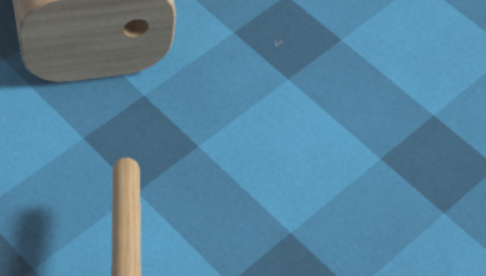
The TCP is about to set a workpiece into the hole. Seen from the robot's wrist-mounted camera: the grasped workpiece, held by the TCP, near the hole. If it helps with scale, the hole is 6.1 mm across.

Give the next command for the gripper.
Swing the workpiece's tail end 9 deg to the right and 6 deg further from the camera, pivoting on its leading end. Move the workpiece 8 mm to the right and 2 mm further from the camera. Then push it straight in.

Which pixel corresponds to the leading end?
(126, 160)

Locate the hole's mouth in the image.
(136, 27)

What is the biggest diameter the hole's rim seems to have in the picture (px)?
26 px

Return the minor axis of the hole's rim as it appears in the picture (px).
17 px

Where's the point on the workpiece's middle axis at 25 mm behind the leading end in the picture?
(126, 261)

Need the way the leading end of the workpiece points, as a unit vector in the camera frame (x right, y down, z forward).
[0.00, -0.84, 0.54]

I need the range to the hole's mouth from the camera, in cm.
22.3 cm

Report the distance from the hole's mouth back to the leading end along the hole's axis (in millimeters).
36 mm

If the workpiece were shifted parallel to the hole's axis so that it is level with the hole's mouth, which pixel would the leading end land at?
(99, 30)
